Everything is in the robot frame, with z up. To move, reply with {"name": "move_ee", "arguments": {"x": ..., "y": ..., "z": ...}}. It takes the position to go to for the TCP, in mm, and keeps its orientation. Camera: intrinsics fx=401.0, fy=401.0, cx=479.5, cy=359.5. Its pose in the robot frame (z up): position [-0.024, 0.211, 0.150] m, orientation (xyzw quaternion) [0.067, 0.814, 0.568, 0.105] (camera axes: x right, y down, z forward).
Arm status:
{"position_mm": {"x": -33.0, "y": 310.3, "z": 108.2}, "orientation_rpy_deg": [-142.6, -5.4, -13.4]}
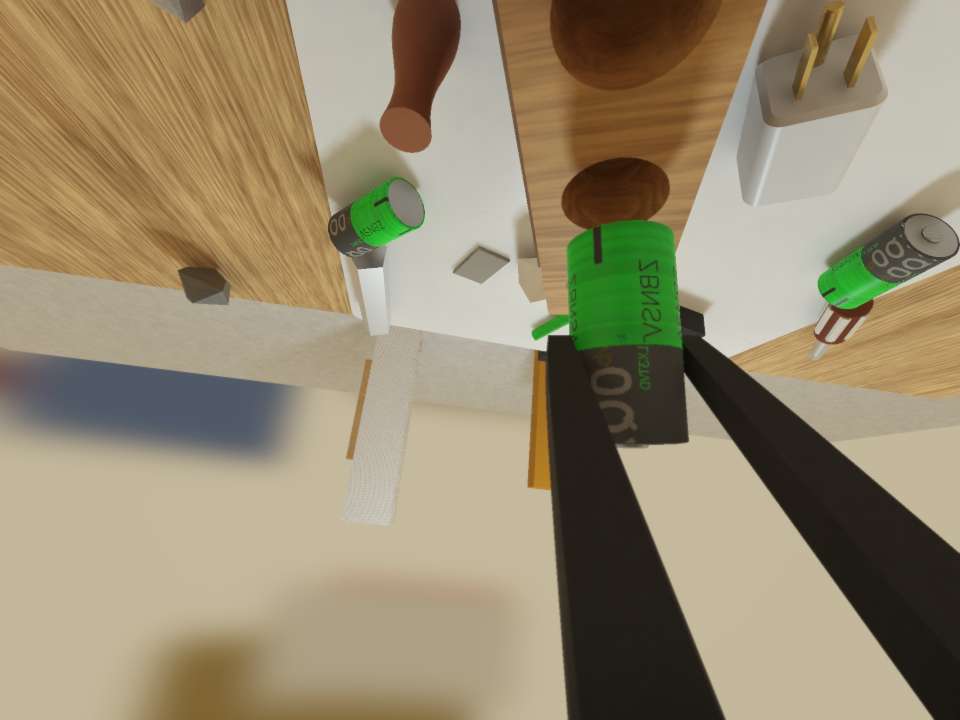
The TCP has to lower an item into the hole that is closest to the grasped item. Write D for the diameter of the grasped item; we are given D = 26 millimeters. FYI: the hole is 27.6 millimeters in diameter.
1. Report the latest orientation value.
[-142.6, -5.4, -13.4]
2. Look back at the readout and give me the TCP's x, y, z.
{"x": -33.0, "y": 310.3, "z": 108.2}
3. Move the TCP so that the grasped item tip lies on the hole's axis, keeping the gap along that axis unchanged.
{"name": "move_ee", "arguments": {"x": -32.1, "y": 310.1, "z": 108.2}}
